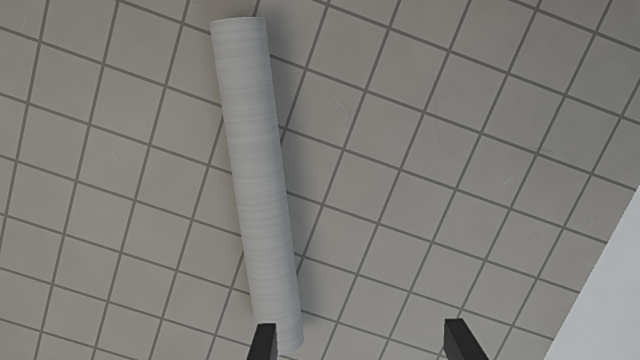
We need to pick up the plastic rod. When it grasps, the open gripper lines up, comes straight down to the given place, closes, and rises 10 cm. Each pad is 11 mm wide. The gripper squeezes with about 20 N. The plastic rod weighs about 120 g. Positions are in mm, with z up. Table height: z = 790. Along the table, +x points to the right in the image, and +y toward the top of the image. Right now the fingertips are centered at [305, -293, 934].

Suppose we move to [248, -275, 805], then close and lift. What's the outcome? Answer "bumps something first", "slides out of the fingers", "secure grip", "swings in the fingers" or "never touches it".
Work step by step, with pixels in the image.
Open fingertips: [199, 183] and [289, 181]
Their height above the table: 15 mm
Way in: clear.
The fingers overlap it by 15 mm from their tips.
Width at the pads: 30 mm
Once gripped, the pads press on it about 5° from head-on.
Weight: about 120 g
Center of mass: [261, 195], 8 mm horizontally from the middle of where it's gripped
The pads can hold that.
Answer: secure grip

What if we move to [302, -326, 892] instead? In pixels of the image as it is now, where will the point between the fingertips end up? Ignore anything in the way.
[341, 348]

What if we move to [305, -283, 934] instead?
[358, 309]
